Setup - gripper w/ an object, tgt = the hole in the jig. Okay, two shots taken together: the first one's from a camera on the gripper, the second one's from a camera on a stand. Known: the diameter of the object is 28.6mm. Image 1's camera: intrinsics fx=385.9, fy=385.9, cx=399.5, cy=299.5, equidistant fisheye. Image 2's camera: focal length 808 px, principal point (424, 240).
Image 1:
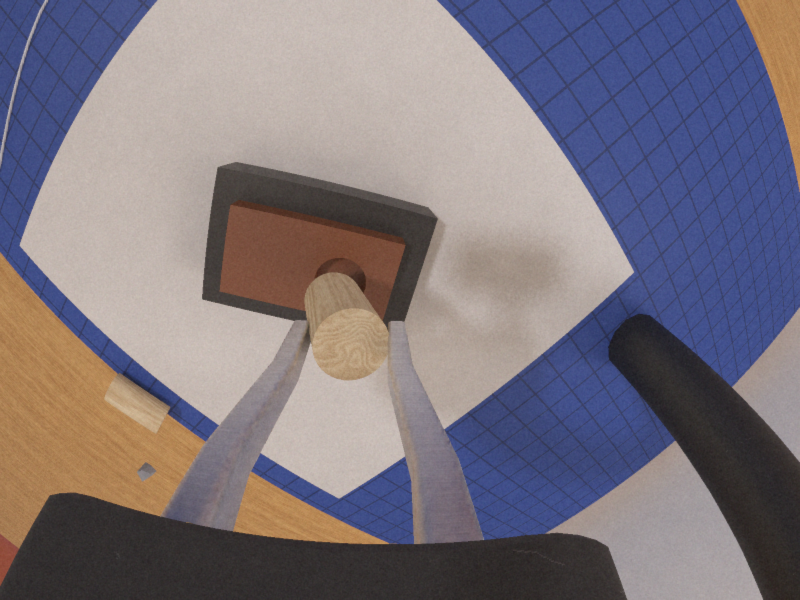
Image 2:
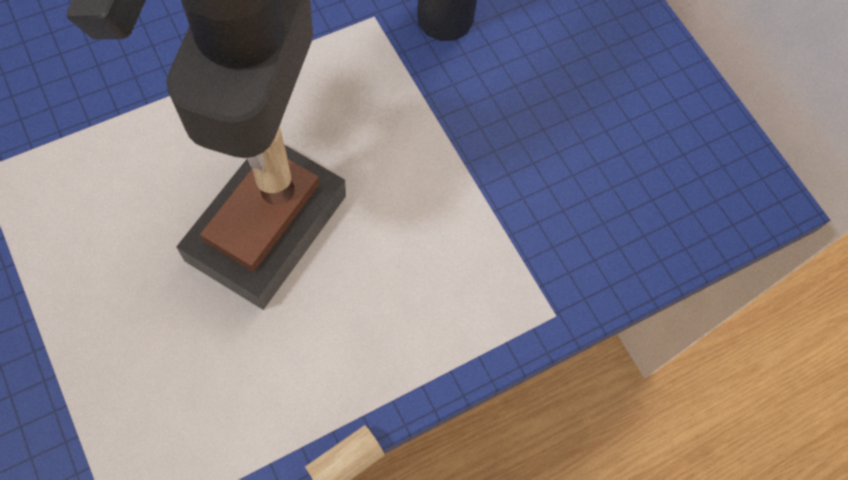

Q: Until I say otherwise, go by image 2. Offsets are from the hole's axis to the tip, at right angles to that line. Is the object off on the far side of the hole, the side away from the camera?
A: No

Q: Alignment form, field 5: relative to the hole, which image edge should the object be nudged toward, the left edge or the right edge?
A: Right edge

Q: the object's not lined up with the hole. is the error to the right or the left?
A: to the left

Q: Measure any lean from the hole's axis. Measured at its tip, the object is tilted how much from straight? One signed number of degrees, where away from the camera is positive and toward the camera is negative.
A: -13°
